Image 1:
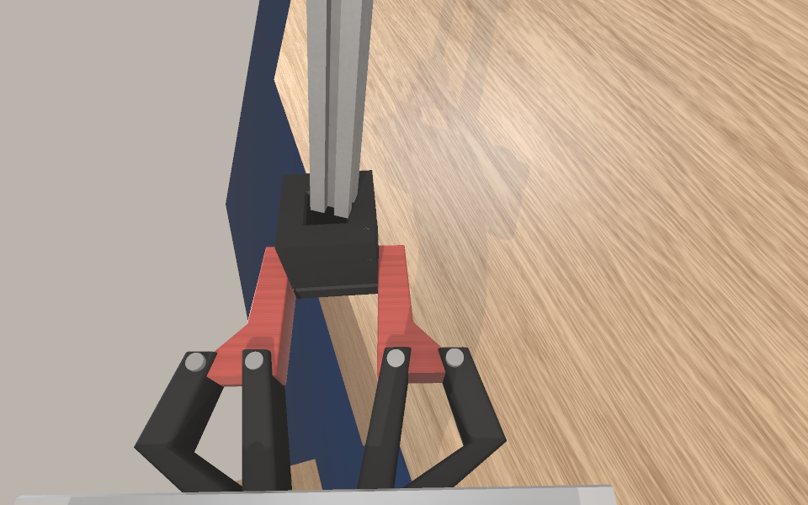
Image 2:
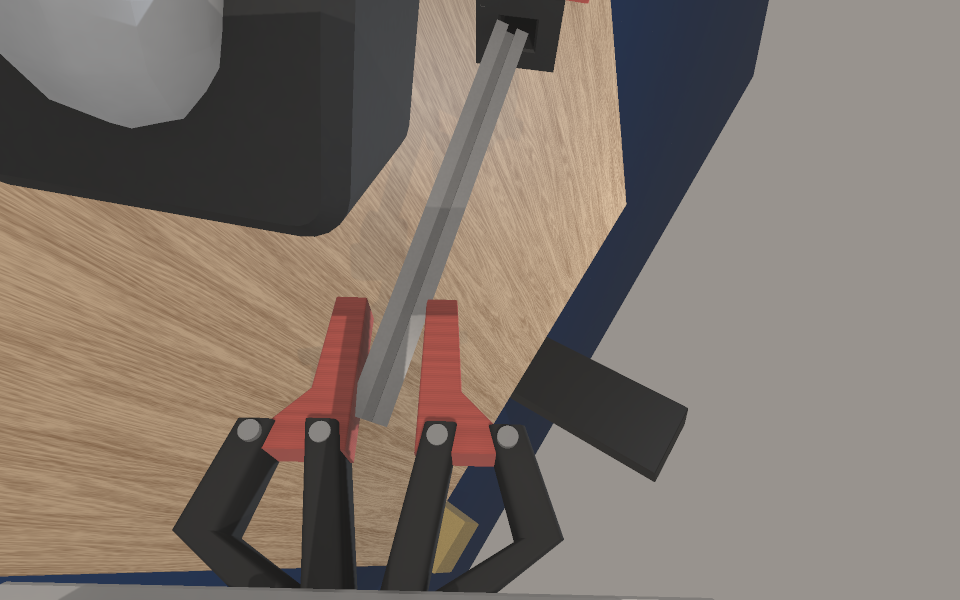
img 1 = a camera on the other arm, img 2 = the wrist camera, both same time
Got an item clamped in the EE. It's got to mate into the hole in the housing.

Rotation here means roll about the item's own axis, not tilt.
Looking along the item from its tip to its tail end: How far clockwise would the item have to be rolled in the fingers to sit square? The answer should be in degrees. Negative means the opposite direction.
12.5
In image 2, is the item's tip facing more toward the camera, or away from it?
Away
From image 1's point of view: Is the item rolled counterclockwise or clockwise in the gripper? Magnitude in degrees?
12.5 deg clockwise
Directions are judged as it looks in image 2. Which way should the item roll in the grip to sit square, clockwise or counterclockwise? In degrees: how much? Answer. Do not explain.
12.5 deg counterclockwise
